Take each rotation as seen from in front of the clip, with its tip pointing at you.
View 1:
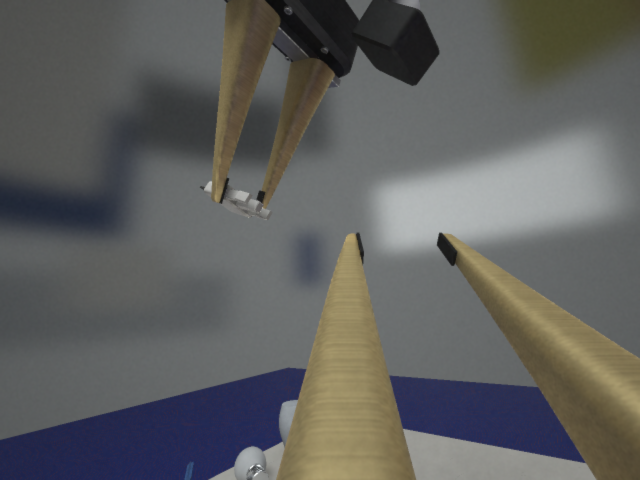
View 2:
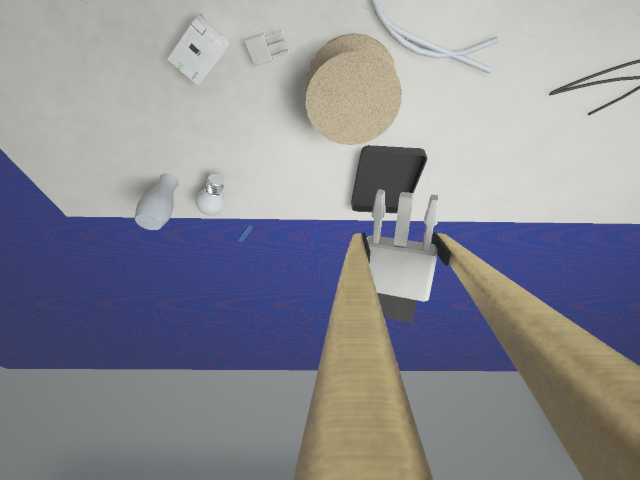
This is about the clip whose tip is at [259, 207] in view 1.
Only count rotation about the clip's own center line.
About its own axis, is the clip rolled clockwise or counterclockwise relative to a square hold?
Clockwise
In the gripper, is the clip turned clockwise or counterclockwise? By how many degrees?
18.0° clockwise
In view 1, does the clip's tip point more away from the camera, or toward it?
Toward
